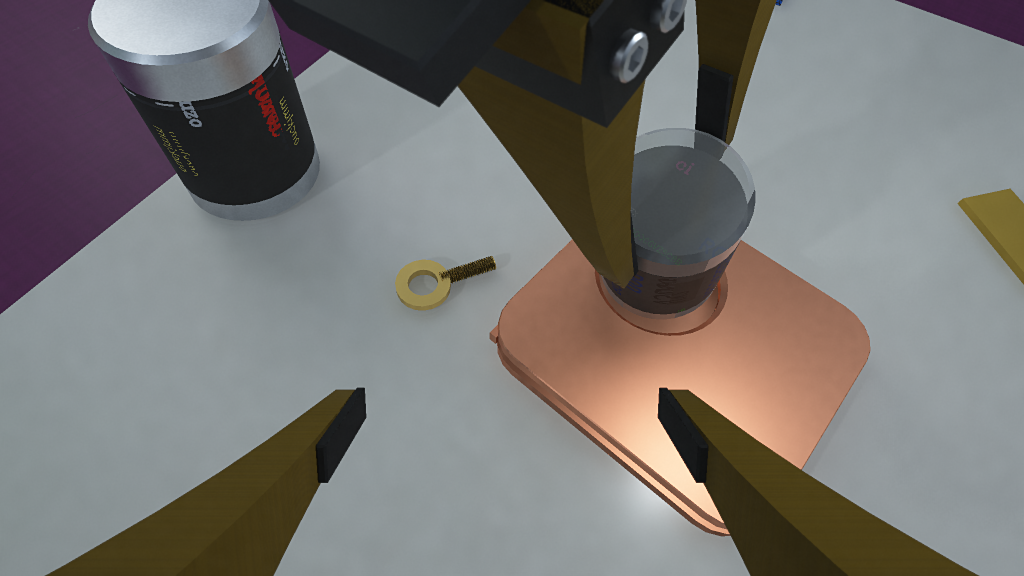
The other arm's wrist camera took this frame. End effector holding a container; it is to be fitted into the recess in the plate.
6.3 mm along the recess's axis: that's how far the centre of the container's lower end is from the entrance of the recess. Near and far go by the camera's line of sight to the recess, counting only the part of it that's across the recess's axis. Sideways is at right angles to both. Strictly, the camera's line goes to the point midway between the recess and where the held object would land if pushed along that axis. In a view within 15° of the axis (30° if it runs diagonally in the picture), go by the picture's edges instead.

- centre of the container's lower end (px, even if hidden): (658, 264)
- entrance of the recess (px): (661, 275)
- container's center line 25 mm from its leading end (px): (664, 237)
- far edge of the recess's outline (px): (681, 232)
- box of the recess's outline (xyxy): [600, 226, 722, 330]
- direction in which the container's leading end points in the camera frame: [0.14, 0.32, 0.94]
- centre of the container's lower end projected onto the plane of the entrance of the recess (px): (654, 274)
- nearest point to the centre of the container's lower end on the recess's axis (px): (665, 266)
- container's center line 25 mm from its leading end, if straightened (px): (678, 223)
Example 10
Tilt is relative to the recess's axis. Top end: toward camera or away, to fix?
away
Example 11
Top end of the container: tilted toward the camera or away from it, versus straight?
Toward
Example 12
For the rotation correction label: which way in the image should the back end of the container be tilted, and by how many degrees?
Right, 4°
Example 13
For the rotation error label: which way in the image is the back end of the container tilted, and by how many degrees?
Left, 4°
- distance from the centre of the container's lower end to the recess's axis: 2.7 mm
